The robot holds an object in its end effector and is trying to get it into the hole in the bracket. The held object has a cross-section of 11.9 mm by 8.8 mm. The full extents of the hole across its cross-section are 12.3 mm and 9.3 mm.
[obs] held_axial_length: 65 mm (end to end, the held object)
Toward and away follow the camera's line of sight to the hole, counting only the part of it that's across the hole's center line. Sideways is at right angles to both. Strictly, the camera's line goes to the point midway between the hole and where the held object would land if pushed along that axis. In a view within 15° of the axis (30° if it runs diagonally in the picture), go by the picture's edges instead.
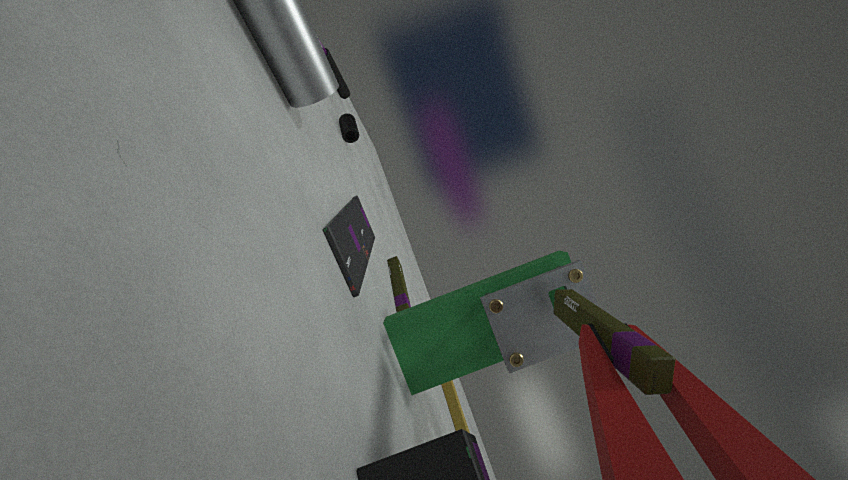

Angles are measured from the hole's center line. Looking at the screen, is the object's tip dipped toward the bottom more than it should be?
No
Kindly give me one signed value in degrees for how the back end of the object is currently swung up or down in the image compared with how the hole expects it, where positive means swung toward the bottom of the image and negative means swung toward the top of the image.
+4°
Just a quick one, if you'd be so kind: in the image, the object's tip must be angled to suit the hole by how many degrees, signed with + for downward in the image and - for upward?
+4°
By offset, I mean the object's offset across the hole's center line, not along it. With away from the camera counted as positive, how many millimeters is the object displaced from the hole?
-3 mm
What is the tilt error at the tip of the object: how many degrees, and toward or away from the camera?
10° toward the camera
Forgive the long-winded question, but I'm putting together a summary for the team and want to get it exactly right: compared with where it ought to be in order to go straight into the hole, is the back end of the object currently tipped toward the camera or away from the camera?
Away
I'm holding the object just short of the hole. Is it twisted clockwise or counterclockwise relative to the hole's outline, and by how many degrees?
Clockwise, 21 degrees.
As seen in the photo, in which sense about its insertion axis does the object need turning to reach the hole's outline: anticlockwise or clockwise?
anticlockwise
